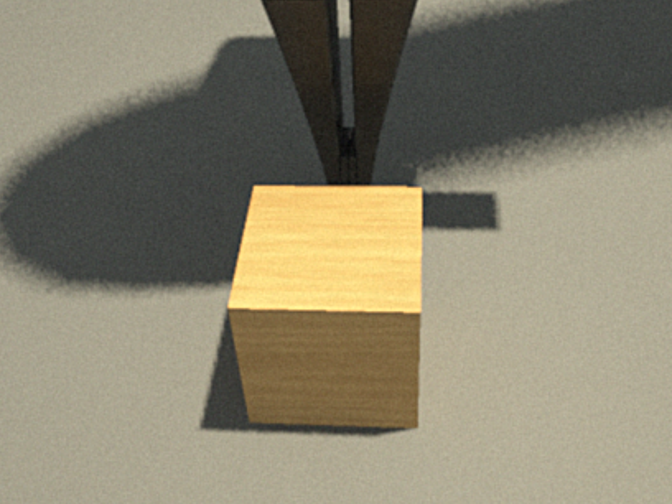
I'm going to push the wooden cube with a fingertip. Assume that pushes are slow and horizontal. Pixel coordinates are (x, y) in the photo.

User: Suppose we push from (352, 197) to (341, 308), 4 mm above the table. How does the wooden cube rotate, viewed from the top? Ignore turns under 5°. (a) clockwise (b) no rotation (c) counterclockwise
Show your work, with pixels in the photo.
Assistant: In the photo, it goes mostly down.
The center of mass is at (335, 305). Projected to the push's height, it's at (338, 348).
The push's line passes through the center of mass.
Pushing down, through the center of mass, slides it with almost no turn.
Answer: b
